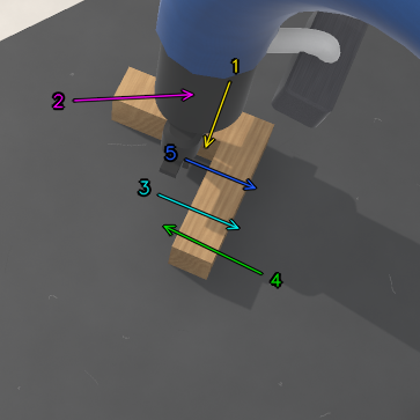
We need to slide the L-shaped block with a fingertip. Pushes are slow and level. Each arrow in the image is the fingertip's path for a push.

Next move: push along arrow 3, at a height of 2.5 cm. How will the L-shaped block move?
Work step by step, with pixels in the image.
The push goes from (158, 194) to (237, 228).
In the image, it goes mostly right.
The center of mass is at (200, 160). Projected to the push's height, it's at (202, 153).
The push's line passes below the center of mass.
Pushing right, below the center of mass, turns it counterclockwise.
Answer: It slides, and turns counterclockwise by about 30° (seen from above).
